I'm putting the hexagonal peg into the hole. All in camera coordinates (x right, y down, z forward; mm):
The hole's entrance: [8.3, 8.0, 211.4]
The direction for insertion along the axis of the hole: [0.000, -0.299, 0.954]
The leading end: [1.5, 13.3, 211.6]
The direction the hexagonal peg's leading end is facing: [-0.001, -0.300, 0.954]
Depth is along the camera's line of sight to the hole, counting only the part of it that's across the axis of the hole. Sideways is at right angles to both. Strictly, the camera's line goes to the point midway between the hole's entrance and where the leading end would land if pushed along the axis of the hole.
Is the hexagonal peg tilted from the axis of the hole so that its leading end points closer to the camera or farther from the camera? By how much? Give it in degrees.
0°
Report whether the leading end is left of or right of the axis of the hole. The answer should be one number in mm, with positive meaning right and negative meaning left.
-7
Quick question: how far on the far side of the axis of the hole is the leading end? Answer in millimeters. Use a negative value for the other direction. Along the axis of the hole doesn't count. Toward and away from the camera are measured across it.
5
